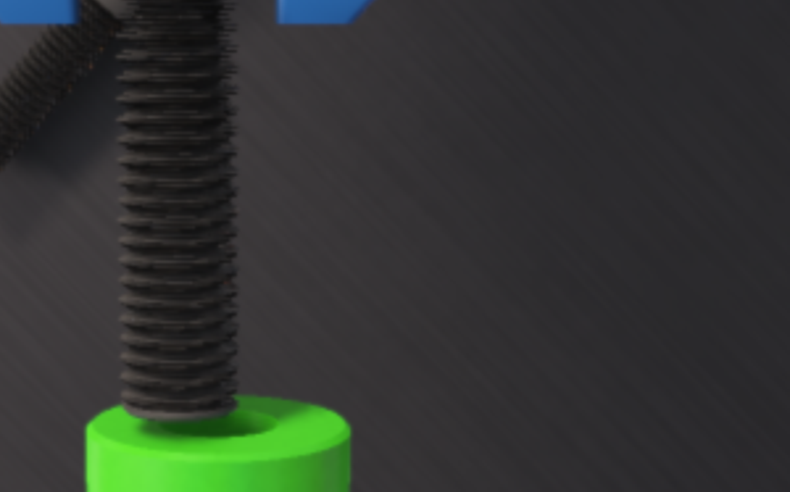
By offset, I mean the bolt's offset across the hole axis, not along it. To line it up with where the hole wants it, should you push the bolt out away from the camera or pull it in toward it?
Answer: Push out

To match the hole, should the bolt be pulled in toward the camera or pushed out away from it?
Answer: Pushed out

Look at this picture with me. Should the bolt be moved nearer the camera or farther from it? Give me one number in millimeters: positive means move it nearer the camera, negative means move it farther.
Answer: -3 mm

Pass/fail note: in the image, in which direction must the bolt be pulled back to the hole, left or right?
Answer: Right
